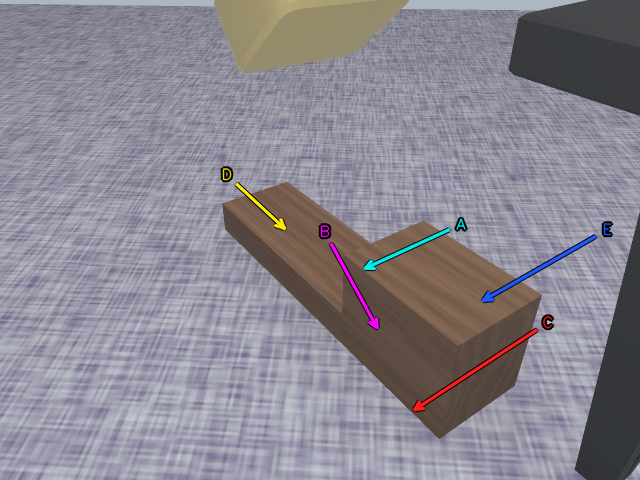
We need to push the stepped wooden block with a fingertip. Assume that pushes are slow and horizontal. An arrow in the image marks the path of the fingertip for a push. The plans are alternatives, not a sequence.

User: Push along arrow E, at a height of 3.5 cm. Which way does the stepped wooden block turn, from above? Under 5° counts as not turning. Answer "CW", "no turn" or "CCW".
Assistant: CW

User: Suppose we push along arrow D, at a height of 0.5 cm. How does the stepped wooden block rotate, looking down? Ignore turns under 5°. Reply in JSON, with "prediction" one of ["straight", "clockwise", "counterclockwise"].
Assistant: {"prediction": "straight"}
